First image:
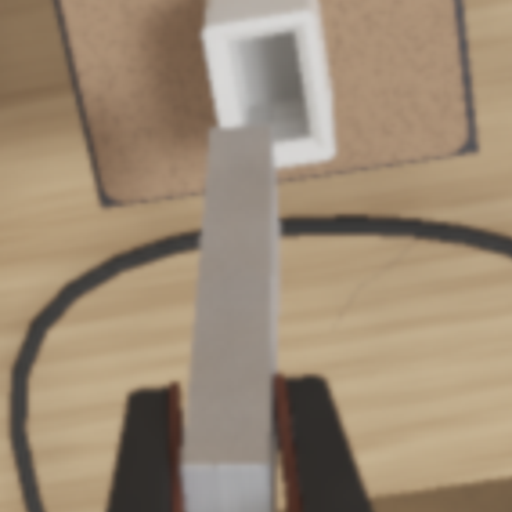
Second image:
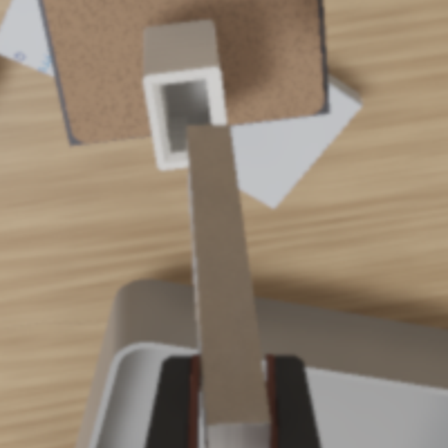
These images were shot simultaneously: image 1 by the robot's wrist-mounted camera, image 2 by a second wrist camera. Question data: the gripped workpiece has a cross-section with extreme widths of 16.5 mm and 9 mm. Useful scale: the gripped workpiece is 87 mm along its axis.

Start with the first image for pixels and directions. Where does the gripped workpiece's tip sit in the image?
x=245, y=178
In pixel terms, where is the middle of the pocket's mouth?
x=270, y=94
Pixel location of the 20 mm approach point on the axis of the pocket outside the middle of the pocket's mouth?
x=269, y=147
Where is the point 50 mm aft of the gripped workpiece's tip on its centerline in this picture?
x=237, y=352
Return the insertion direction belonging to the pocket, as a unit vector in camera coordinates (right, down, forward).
[0.06, -0.52, 0.85]
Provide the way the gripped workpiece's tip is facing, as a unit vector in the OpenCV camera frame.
[0.06, -0.52, 0.85]
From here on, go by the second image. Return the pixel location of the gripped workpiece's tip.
x=209, y=159
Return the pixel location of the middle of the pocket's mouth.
x=188, y=120
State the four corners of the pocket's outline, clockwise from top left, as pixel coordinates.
x=159, y=87, x=206, y=81, x=215, y=151, x=170, y=157
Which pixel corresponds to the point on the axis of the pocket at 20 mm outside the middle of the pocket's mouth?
x=191, y=165
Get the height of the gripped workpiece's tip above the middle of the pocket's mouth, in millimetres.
23.1 mm
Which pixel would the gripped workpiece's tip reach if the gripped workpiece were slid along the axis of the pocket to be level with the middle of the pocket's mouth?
x=204, y=106
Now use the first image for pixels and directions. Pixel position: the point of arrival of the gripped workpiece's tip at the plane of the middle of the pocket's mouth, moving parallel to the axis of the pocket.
x=247, y=115
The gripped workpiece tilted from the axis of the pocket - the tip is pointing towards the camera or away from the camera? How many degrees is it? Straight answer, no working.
0 degrees
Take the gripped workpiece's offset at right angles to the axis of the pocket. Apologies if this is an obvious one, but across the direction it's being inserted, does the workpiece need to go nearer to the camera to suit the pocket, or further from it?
nearer
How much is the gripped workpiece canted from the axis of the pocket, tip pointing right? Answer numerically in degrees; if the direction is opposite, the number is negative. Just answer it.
0
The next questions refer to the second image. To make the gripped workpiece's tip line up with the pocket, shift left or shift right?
Left
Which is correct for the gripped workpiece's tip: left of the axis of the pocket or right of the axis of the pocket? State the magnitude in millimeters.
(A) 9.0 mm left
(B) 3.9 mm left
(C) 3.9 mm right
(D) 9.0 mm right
C
